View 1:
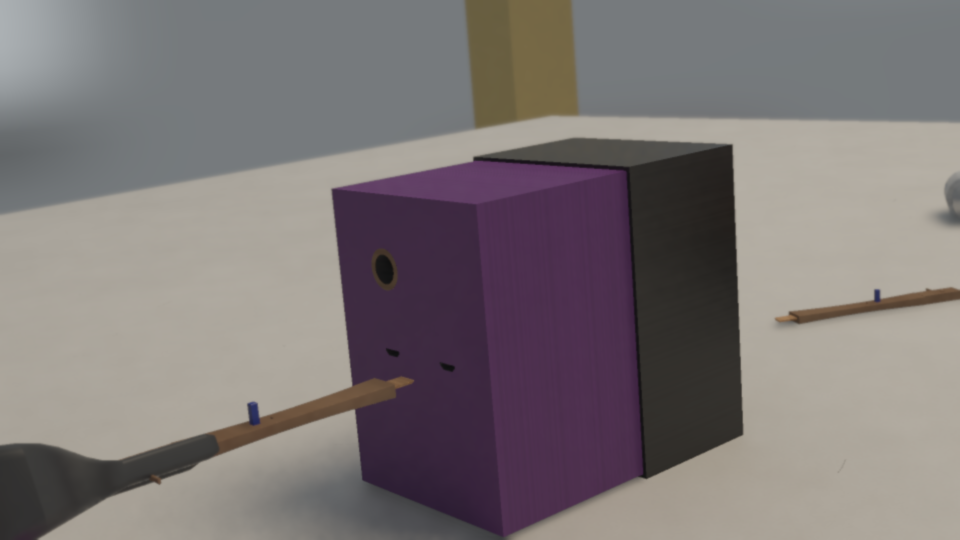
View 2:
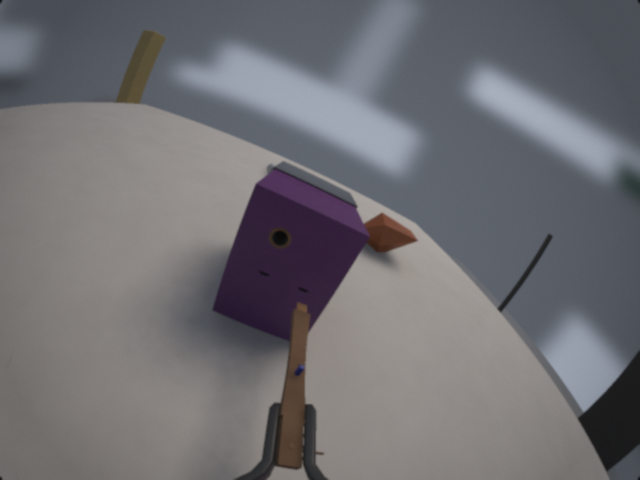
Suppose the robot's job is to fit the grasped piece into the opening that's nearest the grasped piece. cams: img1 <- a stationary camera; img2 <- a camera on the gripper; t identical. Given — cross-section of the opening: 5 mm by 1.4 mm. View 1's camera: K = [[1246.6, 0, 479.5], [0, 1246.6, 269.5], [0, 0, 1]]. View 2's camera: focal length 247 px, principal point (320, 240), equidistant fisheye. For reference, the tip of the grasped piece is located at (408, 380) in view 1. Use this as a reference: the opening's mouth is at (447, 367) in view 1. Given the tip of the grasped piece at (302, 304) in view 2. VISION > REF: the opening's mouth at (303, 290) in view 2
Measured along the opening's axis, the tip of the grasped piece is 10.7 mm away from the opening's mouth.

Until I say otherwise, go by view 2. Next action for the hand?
It's lined up and straight, so guide it straight in.
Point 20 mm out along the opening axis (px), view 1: (371, 392)
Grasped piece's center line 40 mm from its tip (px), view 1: (239, 435)
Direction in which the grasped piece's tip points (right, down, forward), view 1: [0.75, -0.20, 0.63]
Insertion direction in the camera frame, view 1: [0.75, -0.20, 0.63]
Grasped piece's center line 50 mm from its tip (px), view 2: (292, 413)
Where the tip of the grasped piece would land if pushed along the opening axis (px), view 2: (303, 290)
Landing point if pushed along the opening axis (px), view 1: (447, 367)
